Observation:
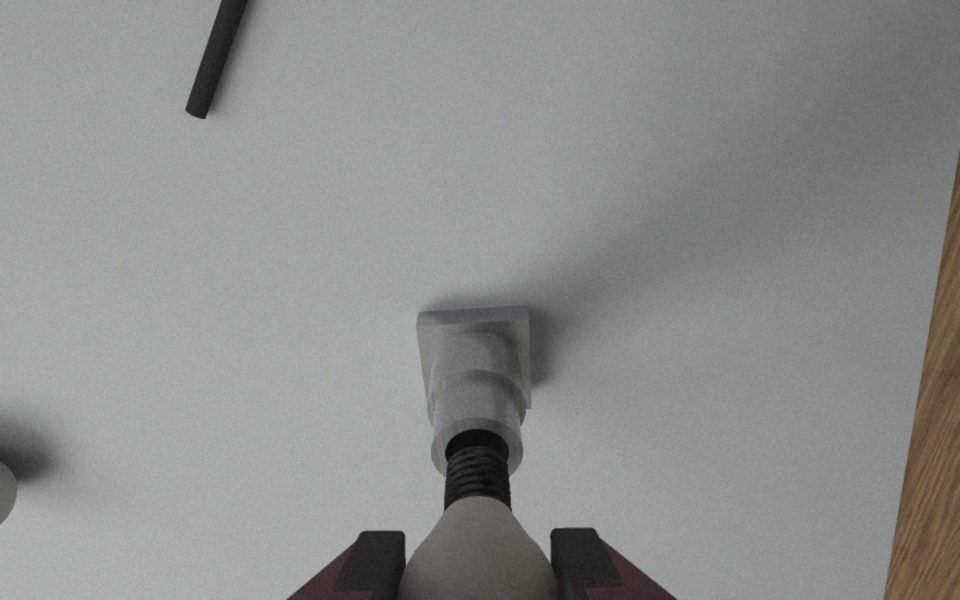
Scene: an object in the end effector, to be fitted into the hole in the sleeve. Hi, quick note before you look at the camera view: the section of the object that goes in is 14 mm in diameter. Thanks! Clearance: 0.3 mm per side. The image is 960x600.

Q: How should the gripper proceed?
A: It's lined up and straight, so guide it straight in.
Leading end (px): (477, 468)
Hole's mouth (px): (477, 453)
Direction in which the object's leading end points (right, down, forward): [-0.01, -0.47, 0.88]
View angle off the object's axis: 45 degrees
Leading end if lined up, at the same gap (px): (477, 467)
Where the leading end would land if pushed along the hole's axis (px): (477, 454)
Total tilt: 0 degrees
